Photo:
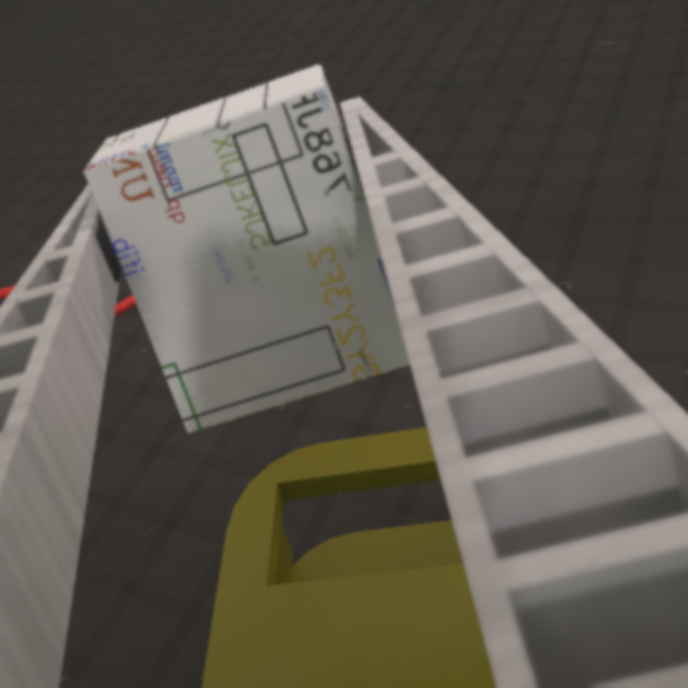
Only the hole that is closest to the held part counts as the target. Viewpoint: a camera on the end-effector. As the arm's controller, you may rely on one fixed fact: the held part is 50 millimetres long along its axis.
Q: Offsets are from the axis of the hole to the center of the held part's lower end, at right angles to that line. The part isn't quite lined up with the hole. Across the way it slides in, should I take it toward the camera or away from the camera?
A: away
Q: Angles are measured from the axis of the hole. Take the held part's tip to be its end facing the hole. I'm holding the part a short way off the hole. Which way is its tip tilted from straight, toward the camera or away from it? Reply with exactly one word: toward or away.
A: toward
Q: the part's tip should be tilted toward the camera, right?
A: no
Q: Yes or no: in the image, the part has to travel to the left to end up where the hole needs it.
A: No
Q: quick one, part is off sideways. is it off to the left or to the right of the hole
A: to the left
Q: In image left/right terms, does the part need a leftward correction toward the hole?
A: No
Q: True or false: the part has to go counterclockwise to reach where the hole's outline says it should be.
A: False.
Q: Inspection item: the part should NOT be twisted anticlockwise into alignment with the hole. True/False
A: True
